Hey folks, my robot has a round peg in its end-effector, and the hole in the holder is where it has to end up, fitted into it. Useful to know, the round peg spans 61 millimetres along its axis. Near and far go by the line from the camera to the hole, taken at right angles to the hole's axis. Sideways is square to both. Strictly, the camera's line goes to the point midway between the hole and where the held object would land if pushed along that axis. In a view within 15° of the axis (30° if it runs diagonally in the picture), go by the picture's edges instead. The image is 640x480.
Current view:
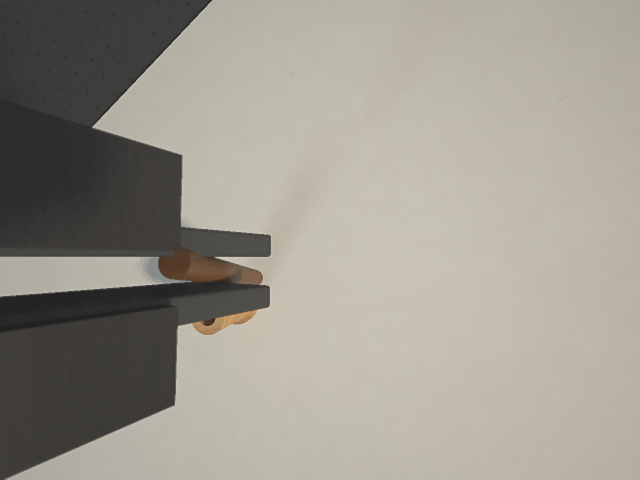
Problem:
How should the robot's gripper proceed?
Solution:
Swing the round peg's tail end 5 degrees down in the image and 9 degrees farther from the camera, pivoting on its tip. Move the round peg 6.8 mm down in the image and 21.5 mm farther from the camera. Then push it straight in.
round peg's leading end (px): [254, 278]
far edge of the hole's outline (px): [199, 320]
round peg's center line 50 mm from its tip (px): [198, 267]
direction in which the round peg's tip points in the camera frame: [0.04, 0.14, 0.99]
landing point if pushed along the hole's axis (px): [257, 277]
